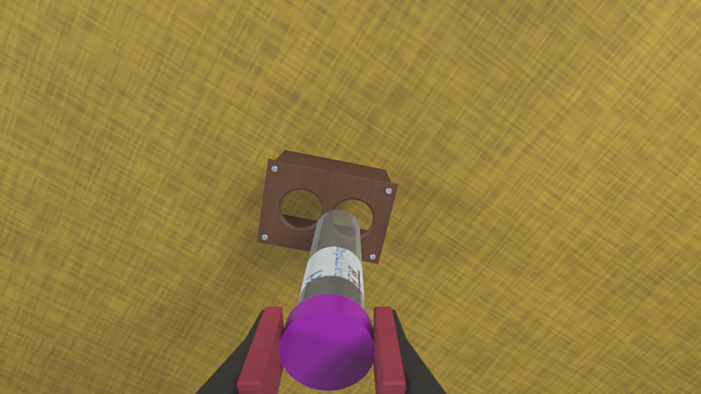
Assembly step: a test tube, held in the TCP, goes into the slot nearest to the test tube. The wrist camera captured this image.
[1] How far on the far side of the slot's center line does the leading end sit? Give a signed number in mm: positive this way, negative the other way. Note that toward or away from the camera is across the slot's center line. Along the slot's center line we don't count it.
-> -1.9
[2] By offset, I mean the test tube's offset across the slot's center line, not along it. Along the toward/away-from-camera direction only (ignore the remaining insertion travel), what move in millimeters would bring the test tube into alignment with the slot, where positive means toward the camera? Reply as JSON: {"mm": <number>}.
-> {"mm": -1.9}
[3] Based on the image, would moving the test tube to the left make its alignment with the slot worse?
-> Yes
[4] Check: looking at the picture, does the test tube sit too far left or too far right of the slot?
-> Too far left
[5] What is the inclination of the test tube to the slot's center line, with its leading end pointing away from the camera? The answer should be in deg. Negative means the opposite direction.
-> 0.4
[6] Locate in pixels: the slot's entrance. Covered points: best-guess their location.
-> (352, 219)
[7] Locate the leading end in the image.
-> (338, 229)
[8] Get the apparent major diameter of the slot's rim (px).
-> 40
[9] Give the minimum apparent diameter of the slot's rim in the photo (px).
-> 37
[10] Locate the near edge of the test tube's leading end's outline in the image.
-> (338, 211)
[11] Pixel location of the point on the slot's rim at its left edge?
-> (332, 218)
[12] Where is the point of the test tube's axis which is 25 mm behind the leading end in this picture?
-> (336, 246)
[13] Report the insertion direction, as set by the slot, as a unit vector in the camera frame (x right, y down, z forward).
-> [0.00, -0.30, 0.95]
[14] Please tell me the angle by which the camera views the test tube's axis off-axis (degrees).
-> 22.6
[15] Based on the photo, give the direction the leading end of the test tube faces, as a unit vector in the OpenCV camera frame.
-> [0.01, -0.29, 0.96]
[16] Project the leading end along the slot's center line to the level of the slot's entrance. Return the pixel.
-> (339, 216)
